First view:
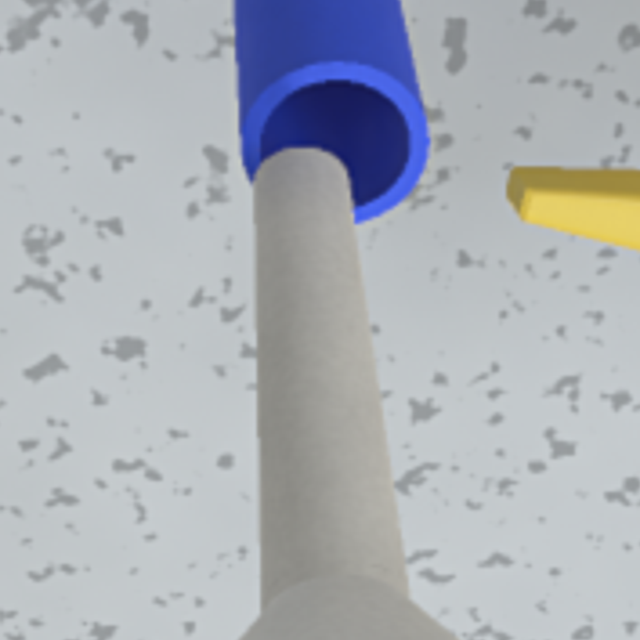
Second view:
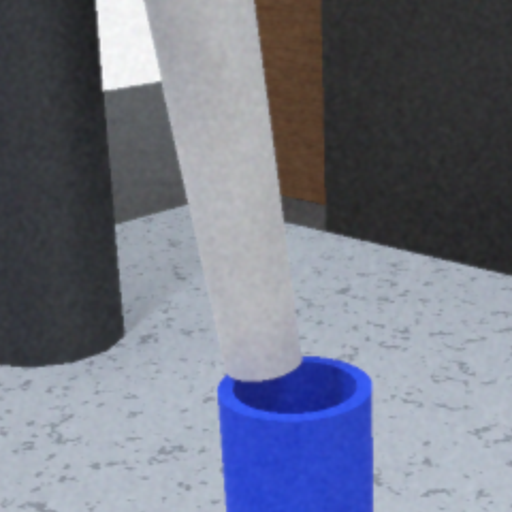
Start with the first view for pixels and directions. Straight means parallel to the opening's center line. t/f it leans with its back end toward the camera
false
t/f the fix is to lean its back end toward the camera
true
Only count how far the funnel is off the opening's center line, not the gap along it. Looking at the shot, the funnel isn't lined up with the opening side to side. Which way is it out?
Left
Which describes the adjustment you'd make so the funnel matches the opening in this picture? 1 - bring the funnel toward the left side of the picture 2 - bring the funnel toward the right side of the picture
2
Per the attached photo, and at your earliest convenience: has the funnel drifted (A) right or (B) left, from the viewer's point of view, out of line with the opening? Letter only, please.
B
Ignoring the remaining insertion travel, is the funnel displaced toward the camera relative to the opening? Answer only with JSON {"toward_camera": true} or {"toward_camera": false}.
{"toward_camera": false}
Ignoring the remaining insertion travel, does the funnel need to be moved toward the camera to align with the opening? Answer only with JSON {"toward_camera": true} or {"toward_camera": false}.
{"toward_camera": true}
